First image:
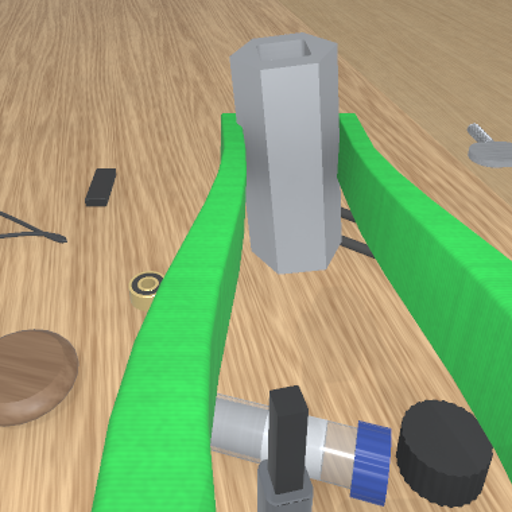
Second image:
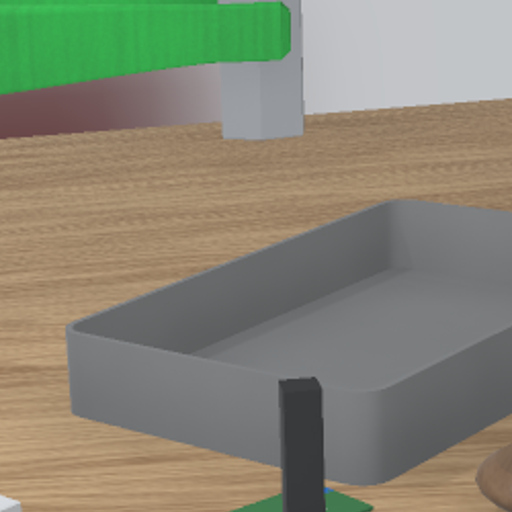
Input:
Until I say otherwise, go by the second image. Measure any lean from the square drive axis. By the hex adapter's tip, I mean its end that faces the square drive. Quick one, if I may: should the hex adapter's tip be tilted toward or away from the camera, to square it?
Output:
Away

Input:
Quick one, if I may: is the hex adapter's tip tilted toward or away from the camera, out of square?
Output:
Toward

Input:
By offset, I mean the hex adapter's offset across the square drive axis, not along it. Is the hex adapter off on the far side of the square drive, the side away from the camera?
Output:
Yes

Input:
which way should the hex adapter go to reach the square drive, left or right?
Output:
right

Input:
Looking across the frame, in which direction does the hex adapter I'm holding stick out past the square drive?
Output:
To the left.
